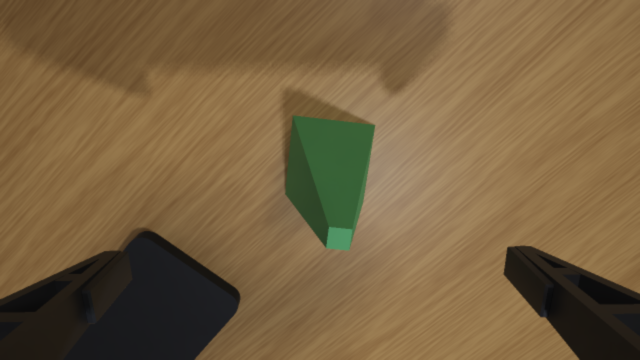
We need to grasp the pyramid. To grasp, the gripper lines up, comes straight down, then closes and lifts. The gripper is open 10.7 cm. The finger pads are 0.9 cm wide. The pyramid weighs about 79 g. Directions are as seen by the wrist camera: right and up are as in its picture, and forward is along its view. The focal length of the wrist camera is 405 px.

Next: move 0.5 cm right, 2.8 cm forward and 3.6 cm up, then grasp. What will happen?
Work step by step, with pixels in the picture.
Open fingertips: [180, 147] and [482, 144]
Their height above the table: 8.3 cm
Way in: clear.
Between the pads: nothing. They close 1.3 cm to the side of it.
Answer: The fingers miss it, and close on air.

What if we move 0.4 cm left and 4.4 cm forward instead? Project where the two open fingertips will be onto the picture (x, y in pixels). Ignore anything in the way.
[172, 241] and [443, 238]
